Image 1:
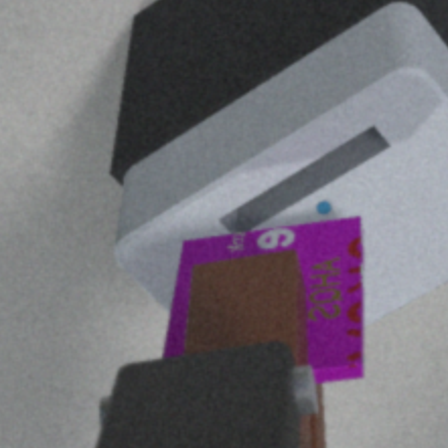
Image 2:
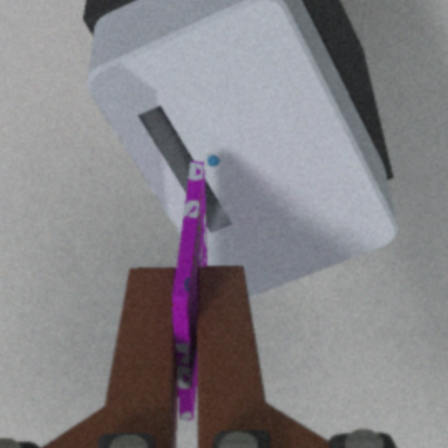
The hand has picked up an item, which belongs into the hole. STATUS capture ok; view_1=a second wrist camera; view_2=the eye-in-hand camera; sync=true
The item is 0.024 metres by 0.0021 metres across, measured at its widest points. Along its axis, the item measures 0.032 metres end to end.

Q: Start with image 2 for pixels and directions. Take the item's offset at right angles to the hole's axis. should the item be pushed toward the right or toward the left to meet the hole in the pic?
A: toward the left
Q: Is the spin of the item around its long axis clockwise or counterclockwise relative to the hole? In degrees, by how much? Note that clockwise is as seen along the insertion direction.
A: Clockwise, 25°
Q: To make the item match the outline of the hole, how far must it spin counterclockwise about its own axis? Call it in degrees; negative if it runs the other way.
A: 25
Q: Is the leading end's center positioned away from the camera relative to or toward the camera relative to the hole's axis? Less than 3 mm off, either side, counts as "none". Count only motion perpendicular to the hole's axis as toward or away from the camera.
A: Away
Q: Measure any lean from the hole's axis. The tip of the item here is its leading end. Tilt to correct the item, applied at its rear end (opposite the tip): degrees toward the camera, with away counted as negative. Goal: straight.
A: 2°
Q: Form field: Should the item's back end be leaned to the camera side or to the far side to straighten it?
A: The back end should be leaned 2° to the camera side.
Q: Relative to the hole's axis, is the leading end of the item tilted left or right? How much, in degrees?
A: Right, 4°
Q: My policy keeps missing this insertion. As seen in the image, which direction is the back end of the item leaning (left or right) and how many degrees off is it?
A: Left, 4 degrees
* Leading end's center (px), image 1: [272, 233]
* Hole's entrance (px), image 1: [303, 183]
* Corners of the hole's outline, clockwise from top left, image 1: [217, 219], [373, 125], [391, 146], [236, 238]
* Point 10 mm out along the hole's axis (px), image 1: [304, 227]
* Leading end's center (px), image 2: [199, 221]
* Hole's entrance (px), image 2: [186, 171]
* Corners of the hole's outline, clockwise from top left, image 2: [137, 115], [160, 105], [232, 224], [210, 233]
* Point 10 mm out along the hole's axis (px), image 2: [186, 207]
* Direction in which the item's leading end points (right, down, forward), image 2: [0.06, -0.62, 0.78]
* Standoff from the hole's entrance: 8 mm
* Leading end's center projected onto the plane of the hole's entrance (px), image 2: [199, 194]
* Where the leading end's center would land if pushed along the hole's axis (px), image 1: [272, 200]
